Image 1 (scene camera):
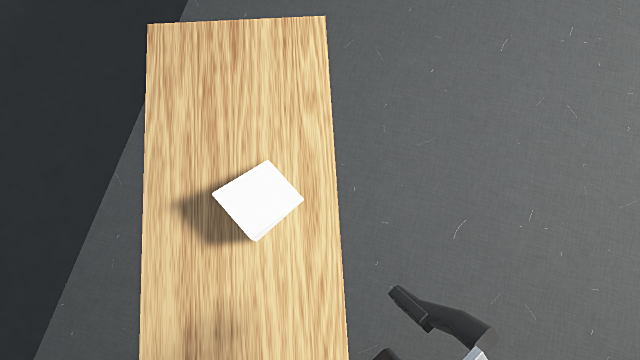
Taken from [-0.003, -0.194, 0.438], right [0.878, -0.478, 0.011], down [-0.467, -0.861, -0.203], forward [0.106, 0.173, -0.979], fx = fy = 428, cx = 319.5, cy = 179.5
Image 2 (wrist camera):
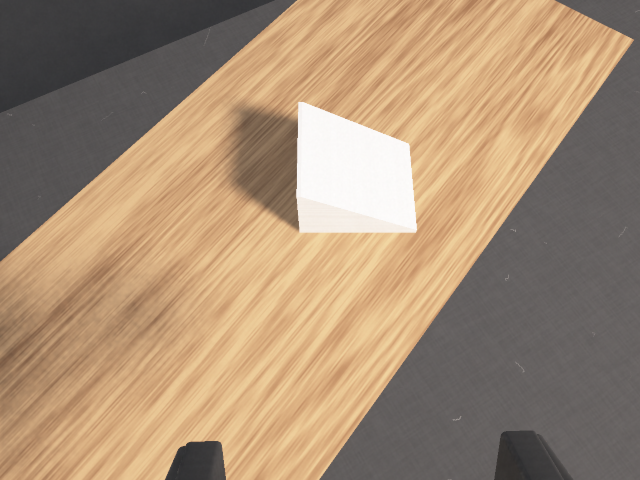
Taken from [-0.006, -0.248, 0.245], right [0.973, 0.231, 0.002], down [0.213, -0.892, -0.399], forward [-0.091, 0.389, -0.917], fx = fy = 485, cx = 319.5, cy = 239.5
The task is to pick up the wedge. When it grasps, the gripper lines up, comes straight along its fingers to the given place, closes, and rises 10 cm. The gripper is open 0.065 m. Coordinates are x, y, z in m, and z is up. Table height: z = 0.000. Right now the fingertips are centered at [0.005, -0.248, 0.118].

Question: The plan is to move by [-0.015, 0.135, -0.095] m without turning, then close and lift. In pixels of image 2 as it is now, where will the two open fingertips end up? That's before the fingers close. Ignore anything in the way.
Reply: [309, 181] and [431, 178]

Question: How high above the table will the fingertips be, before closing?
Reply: 0.022 m

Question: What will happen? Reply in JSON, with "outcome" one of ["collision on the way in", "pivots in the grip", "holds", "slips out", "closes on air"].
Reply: {"outcome": "collision on the way in"}
